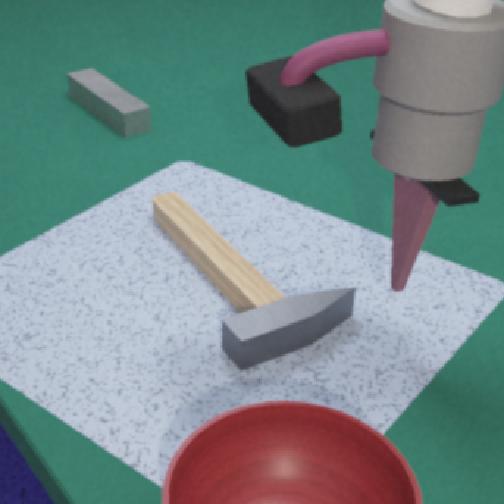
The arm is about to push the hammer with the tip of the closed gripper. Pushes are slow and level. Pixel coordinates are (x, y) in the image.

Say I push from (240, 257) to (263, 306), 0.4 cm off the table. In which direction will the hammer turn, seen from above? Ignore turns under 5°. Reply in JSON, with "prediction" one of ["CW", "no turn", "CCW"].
{"prediction": "CCW"}
